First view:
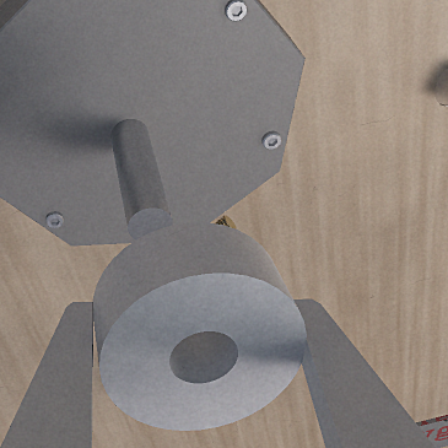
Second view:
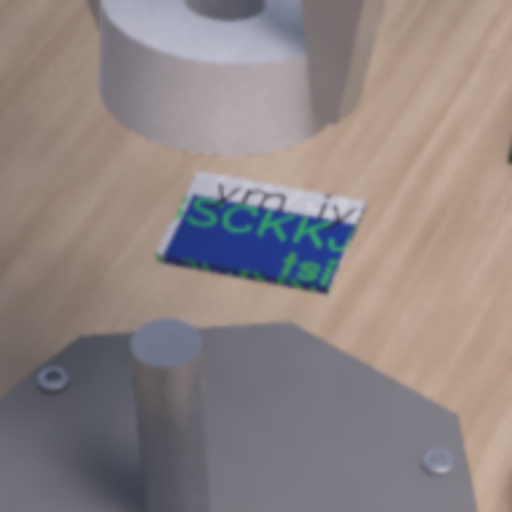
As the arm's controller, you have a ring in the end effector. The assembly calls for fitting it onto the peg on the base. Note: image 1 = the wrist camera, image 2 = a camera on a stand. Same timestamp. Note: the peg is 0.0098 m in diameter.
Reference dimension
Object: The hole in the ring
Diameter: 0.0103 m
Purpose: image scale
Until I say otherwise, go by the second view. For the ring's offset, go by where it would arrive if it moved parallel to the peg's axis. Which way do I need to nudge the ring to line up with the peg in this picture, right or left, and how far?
Left, 9 mm
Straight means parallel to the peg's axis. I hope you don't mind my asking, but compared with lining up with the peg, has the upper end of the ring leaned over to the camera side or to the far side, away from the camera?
Far side
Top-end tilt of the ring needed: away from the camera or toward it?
The top end needs tilting 6° toward the camera.
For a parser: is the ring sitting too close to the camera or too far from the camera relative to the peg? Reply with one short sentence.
It is too far from the camera.
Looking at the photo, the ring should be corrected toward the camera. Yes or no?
Yes
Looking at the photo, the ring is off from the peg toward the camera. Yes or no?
No
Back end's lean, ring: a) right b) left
a
